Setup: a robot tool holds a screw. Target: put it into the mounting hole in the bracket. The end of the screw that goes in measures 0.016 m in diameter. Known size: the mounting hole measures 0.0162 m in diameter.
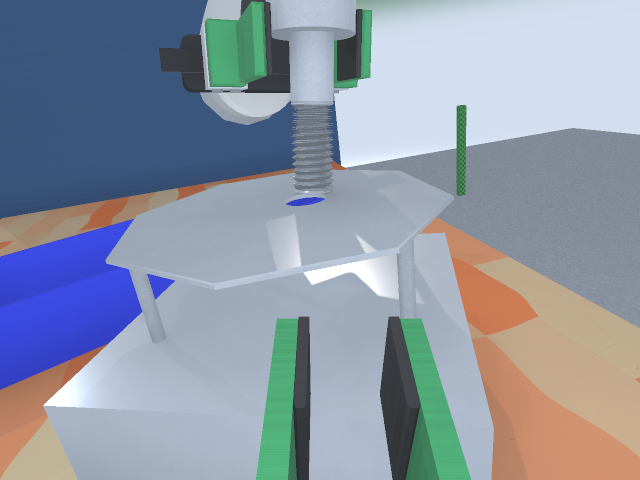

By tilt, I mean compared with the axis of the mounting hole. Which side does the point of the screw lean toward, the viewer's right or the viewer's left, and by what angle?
The viewer's left, 7°
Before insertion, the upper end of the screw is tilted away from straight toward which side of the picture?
Right
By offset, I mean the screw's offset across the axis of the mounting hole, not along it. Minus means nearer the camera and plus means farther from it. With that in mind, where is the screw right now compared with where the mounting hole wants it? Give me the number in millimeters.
+4 mm
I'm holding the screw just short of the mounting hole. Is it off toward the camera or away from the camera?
It's off away from the camera.
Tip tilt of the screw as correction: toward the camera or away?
As correction, the tip should be tilted 4° away from the camera.
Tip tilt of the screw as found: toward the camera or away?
As found, the tip is tilted 4° toward the camera.
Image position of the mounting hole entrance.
(305, 199)
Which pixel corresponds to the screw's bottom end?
(313, 191)
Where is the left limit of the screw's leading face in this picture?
(294, 191)
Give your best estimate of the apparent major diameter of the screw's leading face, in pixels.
37
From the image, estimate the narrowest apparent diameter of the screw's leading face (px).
7
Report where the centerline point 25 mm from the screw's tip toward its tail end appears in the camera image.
(312, 123)
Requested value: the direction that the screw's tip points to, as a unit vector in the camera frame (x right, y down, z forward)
[0.01, 0.95, 0.31]
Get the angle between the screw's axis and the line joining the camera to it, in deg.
80
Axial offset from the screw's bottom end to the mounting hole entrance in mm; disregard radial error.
2 mm
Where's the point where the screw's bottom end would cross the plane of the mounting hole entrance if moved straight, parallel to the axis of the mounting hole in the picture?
(313, 195)
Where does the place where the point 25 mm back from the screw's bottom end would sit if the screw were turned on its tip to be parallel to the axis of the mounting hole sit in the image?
(304, 124)
